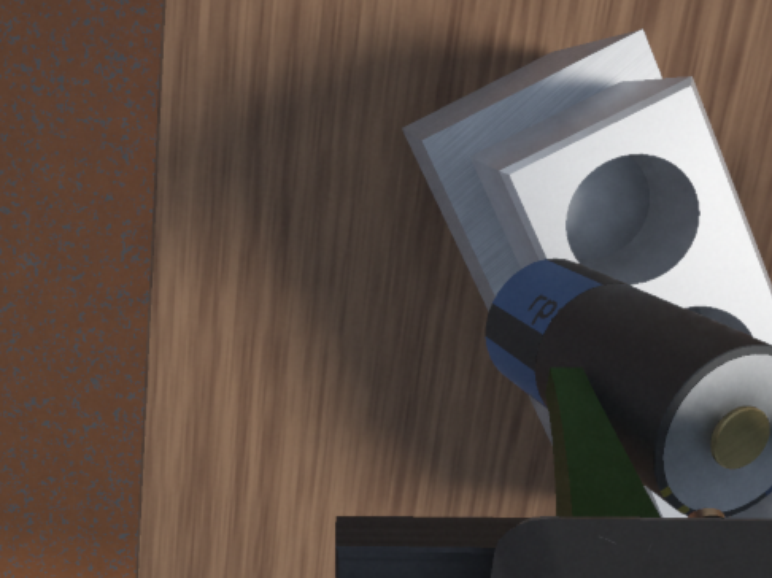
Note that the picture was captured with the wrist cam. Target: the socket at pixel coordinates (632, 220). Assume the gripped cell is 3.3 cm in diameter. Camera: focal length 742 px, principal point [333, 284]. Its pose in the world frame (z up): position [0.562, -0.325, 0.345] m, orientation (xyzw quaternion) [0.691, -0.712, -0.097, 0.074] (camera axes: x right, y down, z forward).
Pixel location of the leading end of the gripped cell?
[545, 322]
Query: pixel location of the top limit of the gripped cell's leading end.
[551, 258]
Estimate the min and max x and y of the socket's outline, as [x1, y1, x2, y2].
[565, 153, 700, 284]
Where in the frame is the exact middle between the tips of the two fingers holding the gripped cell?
[676, 379]
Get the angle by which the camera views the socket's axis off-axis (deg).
22
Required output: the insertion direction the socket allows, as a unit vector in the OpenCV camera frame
[0.03, -0.24, 0.97]
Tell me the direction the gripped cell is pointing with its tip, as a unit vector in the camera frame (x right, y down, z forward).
[-0.28, -0.27, 0.92]
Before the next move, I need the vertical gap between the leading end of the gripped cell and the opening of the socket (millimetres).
12
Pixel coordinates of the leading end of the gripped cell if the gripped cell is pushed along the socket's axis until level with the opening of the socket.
[534, 309]
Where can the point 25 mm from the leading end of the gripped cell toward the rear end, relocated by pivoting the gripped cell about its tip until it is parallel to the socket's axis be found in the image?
[574, 356]
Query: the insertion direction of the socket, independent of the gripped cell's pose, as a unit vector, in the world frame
[0.00, 0.00, -1.00]
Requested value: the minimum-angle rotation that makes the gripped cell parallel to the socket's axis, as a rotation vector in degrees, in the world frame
[-18, 3, 0]
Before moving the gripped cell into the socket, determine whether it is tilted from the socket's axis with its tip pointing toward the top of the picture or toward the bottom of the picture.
Up
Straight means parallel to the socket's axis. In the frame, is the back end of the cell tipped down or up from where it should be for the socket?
down
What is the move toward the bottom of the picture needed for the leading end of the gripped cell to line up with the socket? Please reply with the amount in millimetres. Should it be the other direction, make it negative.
-24
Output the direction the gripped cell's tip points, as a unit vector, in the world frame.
[0.05, 0.30, -0.95]
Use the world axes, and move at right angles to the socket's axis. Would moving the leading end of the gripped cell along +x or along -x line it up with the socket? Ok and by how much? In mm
23 mm +x
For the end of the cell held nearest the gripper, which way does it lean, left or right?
right
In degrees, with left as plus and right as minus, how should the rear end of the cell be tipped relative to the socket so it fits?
+18°
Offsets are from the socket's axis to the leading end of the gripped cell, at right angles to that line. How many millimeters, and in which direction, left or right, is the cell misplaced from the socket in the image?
23 mm, left
